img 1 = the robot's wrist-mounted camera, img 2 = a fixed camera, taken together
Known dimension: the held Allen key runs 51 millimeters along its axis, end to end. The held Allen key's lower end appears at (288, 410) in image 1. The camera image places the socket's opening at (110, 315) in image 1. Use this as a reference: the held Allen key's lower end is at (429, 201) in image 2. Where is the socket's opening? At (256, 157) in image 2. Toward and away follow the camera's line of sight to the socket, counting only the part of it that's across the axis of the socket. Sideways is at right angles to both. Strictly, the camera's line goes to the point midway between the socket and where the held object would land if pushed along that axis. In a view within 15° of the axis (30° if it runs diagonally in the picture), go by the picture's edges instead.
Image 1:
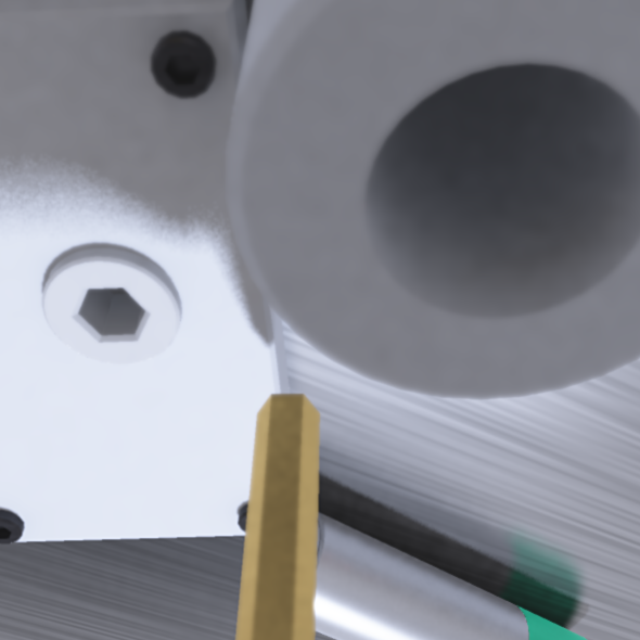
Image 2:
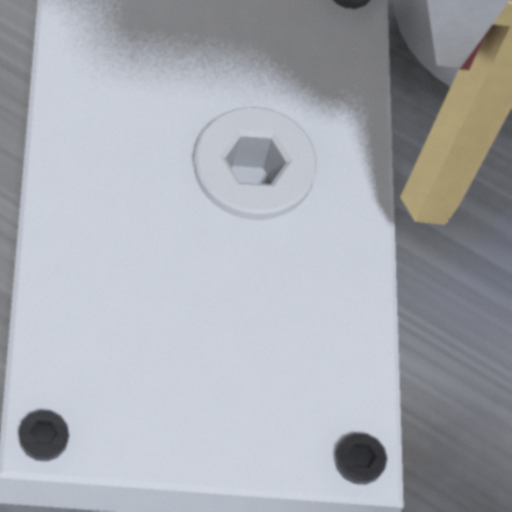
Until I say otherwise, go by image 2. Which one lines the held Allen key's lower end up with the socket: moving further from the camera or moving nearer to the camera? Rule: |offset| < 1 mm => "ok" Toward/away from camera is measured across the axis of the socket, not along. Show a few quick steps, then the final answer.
Image 2: tip at (429, 201), socket at (256, 157)
Image 1: tip at (288, 410), socket at (110, 315)
Let g be the gap along the axis, d the offset away from image 2's camera, and s the offset to the right in image 2
s ≈ 23.2 mm
In image 2 it looks 0.2 mm out along the axis: 0.5 g + 0.86 d - 0.09 s = 0.2
In image 1 it looks 5.1 mm out along the axis: 0.65 g - 0.76 d - 0.08 s = 5.1
Solving: g = 8.2 mm, d = -2.1 mm
Answer: further
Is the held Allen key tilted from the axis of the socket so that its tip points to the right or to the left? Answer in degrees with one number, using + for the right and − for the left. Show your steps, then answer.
Tip at (429, 201)
30 mm back along its center line: (490, 78)
If it were straight, that would be at (490, 78)
The difference has a component of 0.0 px to the right
At about 9.13 px/mm, that's 0.0 / 9.13 = 0.0 mm
Its tail end leans asin(0.0 / 30) = 0° that way
Answer: 0
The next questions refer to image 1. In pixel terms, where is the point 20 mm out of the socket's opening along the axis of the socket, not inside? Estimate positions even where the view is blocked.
(76, 431)
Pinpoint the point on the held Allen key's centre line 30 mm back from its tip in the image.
(276, 623)
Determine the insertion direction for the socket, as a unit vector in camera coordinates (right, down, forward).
[0.00, -0.68, 0.73]
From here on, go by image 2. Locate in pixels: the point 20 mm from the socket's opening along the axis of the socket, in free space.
(277, 80)
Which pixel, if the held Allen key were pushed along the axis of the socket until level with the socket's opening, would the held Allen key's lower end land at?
(415, 230)
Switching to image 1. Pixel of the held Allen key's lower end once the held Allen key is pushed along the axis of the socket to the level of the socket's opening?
(291, 366)
